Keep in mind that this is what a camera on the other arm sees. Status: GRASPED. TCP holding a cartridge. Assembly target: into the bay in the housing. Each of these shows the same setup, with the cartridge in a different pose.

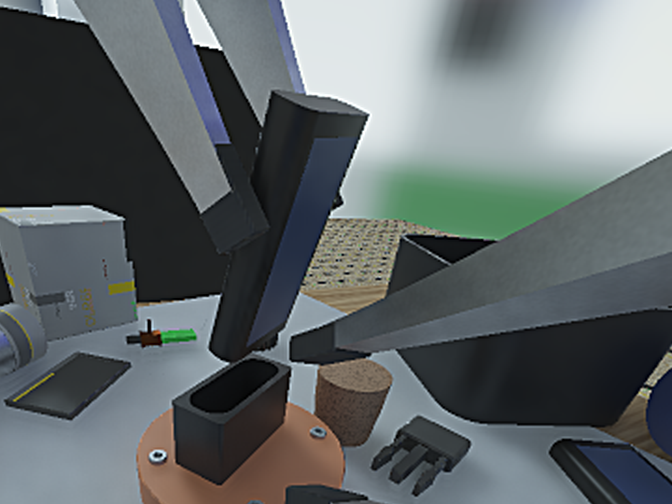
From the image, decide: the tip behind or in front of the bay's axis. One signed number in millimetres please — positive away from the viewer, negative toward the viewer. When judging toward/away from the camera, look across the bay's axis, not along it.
+6
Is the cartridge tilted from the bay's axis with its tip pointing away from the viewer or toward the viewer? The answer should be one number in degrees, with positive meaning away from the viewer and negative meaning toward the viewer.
+11
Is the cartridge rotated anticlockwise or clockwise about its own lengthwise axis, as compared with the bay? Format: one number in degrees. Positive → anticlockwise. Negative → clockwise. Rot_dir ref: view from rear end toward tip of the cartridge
0

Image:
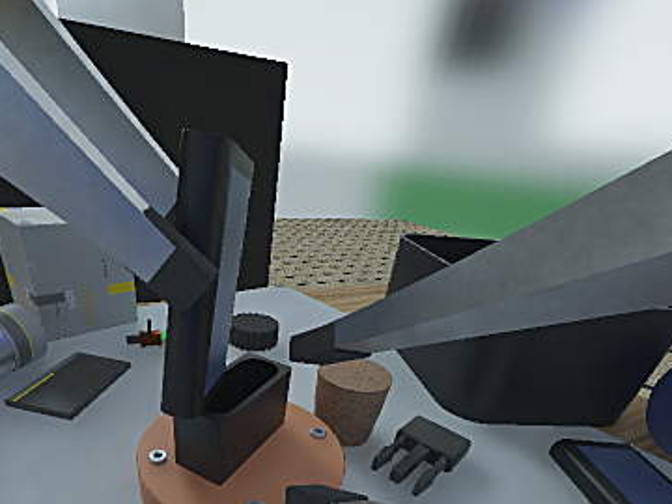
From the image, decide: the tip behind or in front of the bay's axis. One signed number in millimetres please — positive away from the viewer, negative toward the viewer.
-13
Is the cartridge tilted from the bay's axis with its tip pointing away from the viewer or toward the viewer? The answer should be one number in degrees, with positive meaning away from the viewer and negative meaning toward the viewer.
-9
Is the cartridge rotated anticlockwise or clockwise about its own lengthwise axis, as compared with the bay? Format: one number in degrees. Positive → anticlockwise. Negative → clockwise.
+22

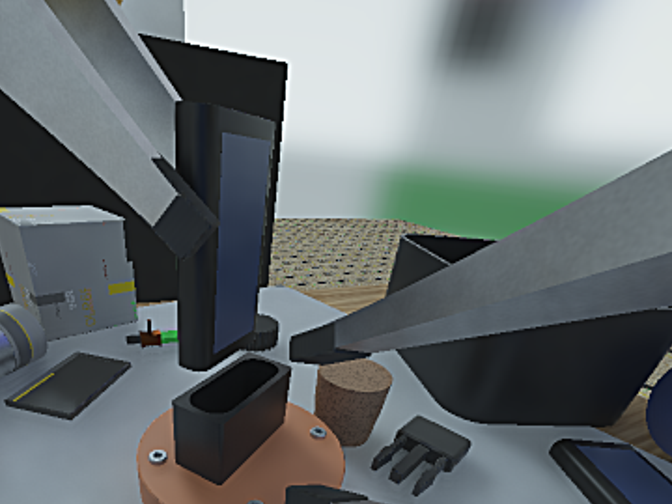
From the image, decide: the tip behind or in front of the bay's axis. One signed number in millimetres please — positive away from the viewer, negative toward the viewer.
+5
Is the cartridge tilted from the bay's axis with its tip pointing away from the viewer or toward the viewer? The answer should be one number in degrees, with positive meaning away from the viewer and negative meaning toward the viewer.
-2
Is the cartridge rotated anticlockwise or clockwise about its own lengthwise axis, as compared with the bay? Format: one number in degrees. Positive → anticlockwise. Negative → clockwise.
+4

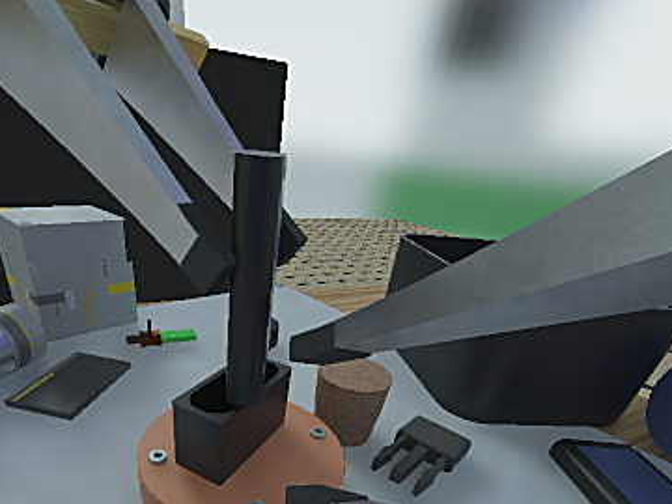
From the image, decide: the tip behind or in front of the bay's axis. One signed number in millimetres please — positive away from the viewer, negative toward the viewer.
+1
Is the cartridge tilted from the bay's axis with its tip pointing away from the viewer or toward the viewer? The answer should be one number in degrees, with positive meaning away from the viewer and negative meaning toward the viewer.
0
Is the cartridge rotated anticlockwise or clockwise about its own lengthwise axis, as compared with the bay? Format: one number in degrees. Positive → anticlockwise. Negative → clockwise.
+26

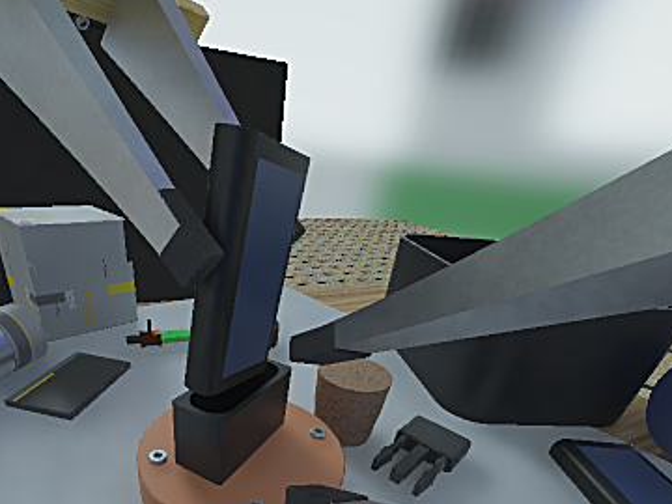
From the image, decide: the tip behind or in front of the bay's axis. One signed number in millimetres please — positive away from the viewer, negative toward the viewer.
-5
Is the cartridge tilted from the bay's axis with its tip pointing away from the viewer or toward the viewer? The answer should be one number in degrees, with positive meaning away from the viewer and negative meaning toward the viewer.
-6
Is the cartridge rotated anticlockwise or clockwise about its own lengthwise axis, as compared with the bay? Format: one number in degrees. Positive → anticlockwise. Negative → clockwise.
0

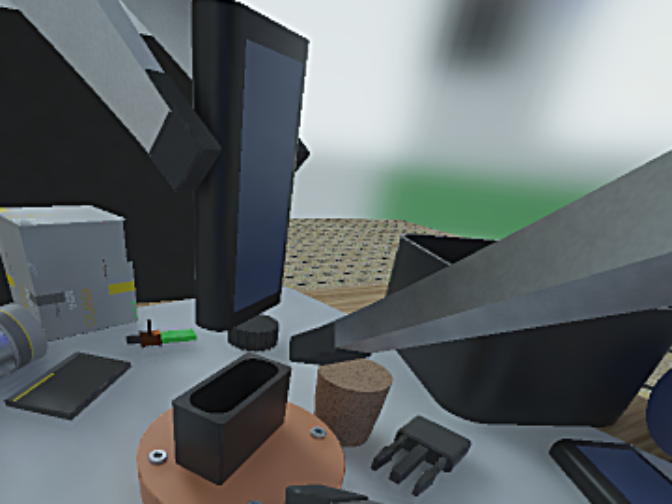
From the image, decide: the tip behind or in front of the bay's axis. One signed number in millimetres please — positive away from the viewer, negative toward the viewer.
0
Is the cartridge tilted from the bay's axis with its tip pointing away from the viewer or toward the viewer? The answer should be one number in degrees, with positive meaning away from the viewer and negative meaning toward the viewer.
0
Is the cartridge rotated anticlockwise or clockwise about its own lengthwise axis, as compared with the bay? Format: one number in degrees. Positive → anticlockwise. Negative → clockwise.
0

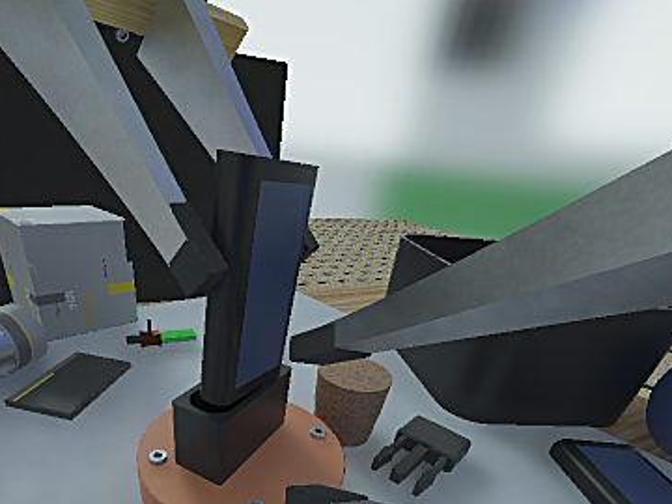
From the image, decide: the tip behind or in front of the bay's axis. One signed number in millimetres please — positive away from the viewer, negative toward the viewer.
-2
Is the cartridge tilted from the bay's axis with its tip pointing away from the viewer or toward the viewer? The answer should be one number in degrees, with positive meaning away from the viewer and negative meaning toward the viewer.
-2
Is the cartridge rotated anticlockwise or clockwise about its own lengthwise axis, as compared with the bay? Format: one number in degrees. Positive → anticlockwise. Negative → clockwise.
-3

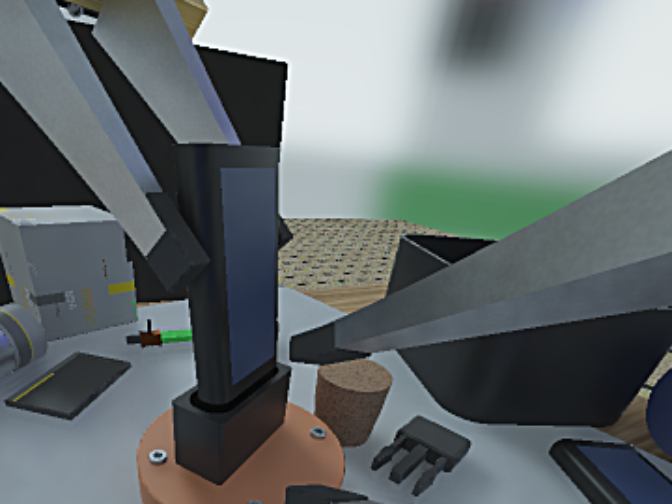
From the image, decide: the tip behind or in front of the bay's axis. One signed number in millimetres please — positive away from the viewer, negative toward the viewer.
-3
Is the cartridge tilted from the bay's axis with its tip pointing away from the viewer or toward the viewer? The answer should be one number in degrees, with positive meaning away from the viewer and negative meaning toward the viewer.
-3
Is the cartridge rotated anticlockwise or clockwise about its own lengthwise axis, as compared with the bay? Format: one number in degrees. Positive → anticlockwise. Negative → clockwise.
0
